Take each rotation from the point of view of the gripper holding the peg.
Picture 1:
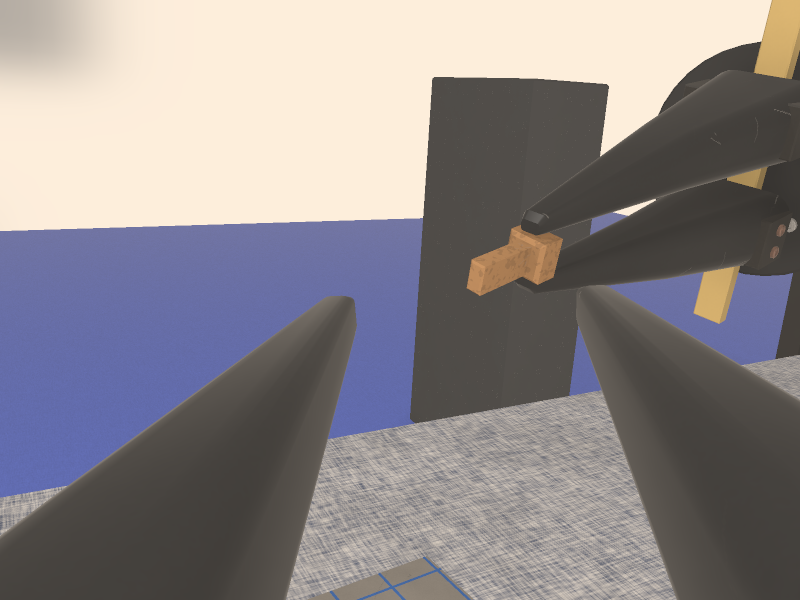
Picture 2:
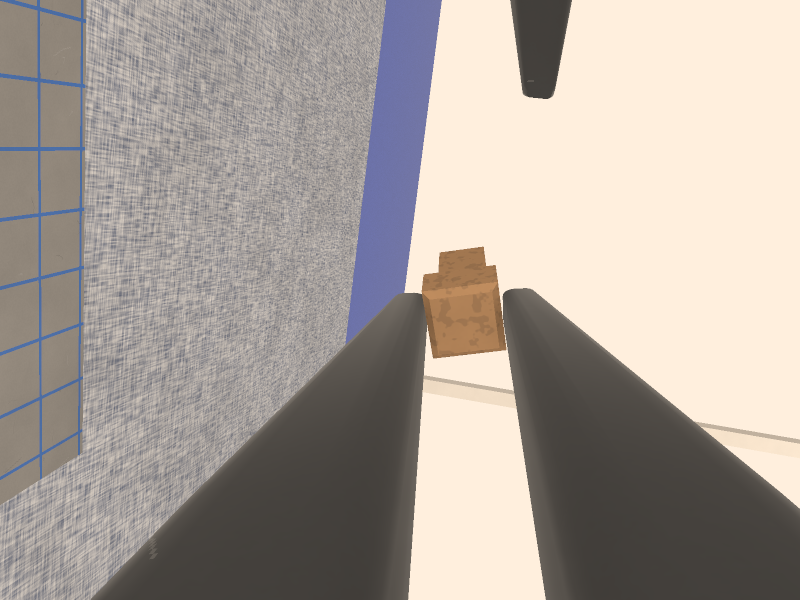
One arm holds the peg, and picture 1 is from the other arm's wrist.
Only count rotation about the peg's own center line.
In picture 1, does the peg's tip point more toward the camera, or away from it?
Toward
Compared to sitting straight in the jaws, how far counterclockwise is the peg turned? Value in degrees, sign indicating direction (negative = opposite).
+5.5
